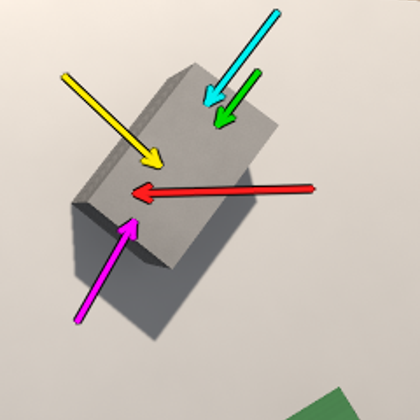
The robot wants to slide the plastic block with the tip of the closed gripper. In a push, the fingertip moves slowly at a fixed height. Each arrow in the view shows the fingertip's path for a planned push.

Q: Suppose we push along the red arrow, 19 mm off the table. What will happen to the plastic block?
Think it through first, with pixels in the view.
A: The push goes from (311, 188) to (135, 193).
In the view, it goes mostly left.
The center of mass is at (169, 166). Projected to the push's height, it's at (173, 165).
The push's line passes below the center of mass.
Pushing left, below the center of mass, turns it clockwise.
Answer: It slides, and turns clockwise by about 35° (seen from above).
